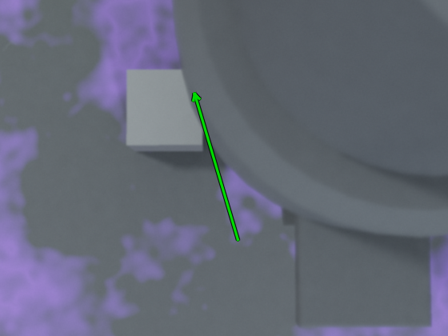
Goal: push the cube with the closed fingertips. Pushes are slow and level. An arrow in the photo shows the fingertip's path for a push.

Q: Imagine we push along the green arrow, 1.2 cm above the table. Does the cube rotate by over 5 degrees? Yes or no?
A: Yes
